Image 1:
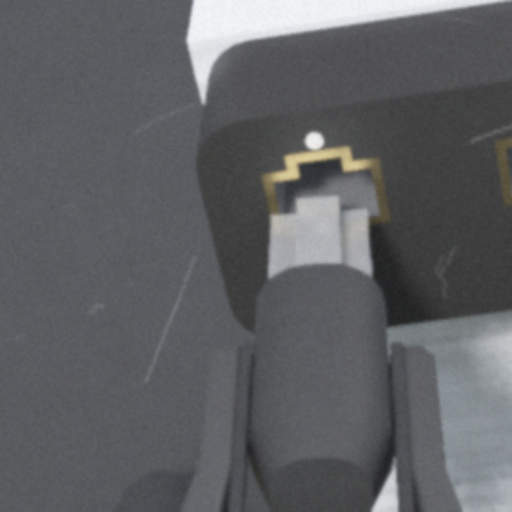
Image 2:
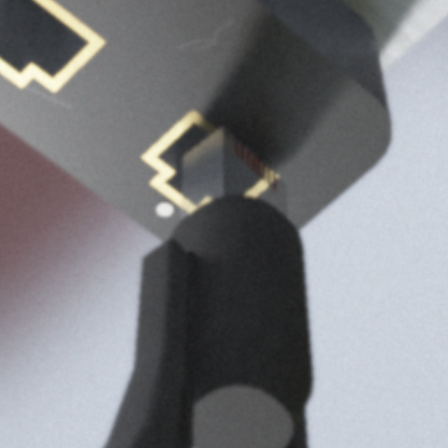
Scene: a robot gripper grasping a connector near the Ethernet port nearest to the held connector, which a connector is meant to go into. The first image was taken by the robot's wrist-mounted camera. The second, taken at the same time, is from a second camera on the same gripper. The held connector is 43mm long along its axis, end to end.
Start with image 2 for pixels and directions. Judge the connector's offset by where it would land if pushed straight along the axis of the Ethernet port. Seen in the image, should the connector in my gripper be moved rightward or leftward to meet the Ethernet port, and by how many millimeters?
Leftward, 3 mm
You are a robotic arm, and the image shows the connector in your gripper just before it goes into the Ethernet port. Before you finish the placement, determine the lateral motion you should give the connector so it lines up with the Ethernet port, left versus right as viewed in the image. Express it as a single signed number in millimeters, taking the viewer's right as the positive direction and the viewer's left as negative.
-3 mm
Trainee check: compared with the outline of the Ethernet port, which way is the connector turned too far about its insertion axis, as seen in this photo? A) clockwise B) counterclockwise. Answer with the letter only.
A
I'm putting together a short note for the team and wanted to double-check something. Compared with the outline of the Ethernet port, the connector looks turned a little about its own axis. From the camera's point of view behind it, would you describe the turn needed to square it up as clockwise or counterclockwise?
Counterclockwise
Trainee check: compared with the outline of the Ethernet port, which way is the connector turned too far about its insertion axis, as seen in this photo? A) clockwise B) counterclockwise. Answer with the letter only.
A
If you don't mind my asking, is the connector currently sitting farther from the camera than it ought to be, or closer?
closer
